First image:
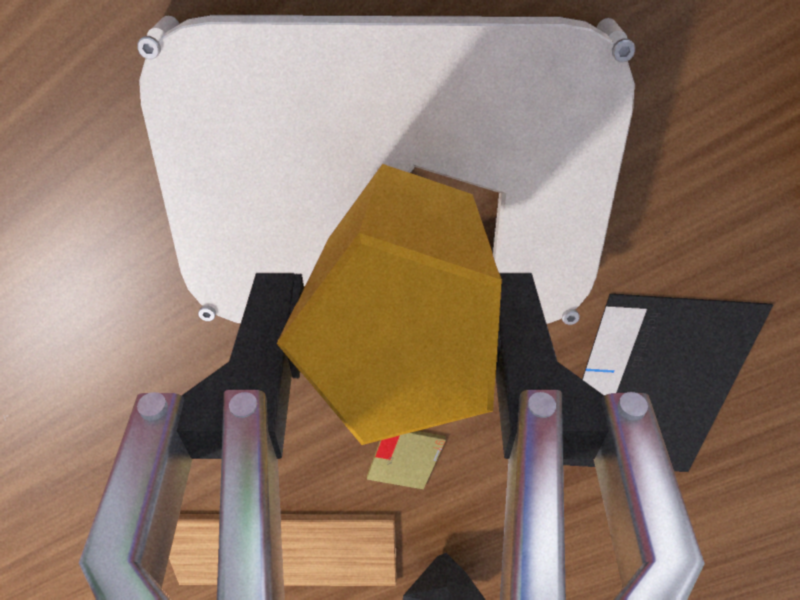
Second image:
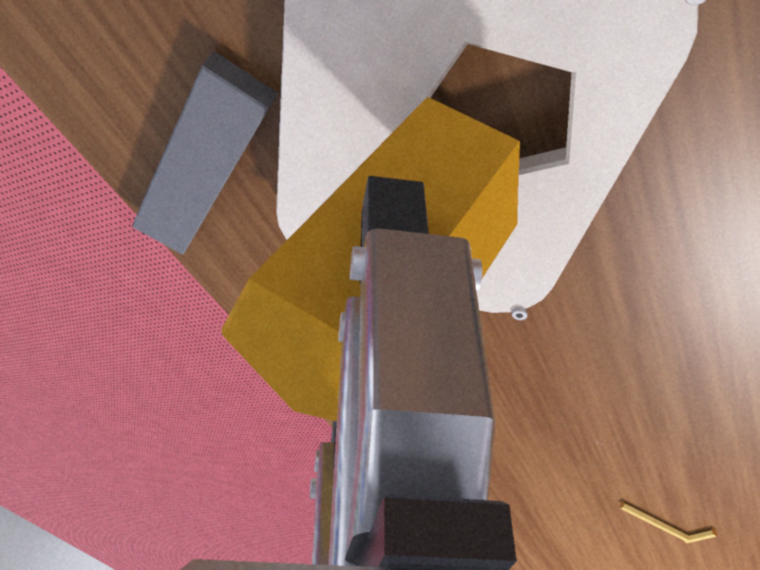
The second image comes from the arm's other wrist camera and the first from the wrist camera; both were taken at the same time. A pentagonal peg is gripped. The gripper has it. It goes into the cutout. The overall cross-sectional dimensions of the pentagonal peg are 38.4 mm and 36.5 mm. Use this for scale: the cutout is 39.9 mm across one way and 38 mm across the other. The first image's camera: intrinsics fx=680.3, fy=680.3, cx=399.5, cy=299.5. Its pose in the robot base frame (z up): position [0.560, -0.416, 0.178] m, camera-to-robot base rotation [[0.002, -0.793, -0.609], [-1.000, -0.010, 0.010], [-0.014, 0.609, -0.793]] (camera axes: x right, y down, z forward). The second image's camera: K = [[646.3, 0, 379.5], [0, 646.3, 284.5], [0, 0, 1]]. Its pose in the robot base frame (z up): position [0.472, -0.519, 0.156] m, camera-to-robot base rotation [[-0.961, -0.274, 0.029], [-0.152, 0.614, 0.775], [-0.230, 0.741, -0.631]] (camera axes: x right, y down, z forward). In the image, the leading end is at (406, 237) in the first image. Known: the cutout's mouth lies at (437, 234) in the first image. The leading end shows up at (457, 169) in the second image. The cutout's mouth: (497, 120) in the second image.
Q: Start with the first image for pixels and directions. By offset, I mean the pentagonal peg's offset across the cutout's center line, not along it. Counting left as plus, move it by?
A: -8.1 mm
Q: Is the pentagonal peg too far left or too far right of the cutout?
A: left
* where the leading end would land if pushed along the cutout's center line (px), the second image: (464, 140)
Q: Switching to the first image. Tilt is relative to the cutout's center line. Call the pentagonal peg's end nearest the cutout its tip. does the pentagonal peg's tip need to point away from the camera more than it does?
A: no
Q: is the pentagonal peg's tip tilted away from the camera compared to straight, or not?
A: yes
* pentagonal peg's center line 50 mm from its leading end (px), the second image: (350, 300)
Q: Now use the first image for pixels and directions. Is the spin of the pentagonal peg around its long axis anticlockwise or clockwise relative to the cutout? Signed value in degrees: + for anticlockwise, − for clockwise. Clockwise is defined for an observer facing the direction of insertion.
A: 0
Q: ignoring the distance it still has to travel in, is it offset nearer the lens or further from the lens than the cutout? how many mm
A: nearer the lens, 6.6 mm
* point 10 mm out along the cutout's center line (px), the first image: (438, 254)
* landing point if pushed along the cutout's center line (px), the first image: (407, 214)
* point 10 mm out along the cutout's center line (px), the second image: (492, 144)
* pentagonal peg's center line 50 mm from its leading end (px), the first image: (401, 307)
